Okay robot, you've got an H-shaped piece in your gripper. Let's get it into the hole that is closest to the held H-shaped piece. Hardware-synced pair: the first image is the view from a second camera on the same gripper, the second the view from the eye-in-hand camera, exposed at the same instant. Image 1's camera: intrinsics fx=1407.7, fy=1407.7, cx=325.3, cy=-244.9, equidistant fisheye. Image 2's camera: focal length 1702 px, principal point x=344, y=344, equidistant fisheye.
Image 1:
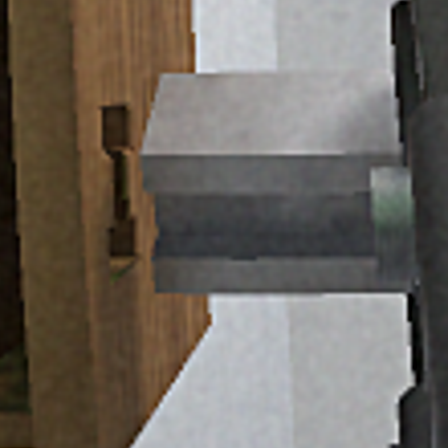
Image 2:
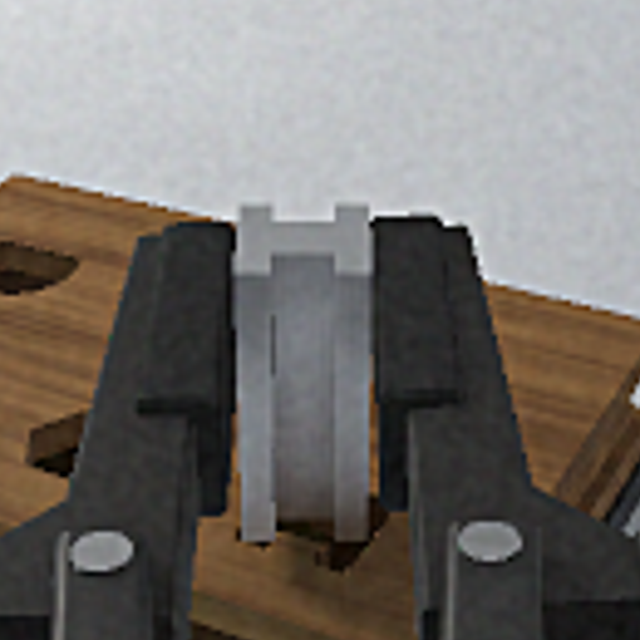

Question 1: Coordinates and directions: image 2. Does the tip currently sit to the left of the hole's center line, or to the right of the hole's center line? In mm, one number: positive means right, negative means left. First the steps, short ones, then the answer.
Tip at x=304, y=501, hole at x=318, y=519
Gap along the axis ≈ 3.3 mm
Pushed straight in, it lands at x=306, y=525
Its miss has a component of 12.1 px left
Scale that way ≈ 9.32 px/mm
Offset = 12.1 / 9.32 = 1.3 mm
Answer: -1.3
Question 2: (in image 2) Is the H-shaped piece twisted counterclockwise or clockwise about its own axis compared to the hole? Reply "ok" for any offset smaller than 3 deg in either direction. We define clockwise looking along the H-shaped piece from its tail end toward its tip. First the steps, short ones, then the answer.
Across its tip, its midline runs from x=244, y=501 to x=365, y=501
Matched to the hole, that would run from x=252, y=484 to x=358, y=520
So it's rolled about 28° counterclockwise
Answer: Counterclockwise
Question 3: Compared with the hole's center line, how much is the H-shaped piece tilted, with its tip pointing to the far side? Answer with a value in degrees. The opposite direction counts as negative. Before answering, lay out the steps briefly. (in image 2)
If it were straight, the H-shaped piece would be seen about 52° from end-on
It's seen about 51° from end-on
Its tail end leans 52 - 51 = 1° to the near side, so its tip points to the far side
Answer: 1
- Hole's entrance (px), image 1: x=121, y=188
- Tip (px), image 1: x=158, y=181
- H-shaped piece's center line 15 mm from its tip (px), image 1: x=348, y=180
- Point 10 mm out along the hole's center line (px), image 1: x=245, y=184
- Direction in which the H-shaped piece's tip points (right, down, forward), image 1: [-1.00, 0.03, 0.03]
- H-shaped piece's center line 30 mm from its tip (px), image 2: x=303, y=258
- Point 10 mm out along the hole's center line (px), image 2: x=314, y=444
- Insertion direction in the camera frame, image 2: [0.03, 0.84, 0.54]
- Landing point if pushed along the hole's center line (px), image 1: x=117, y=182
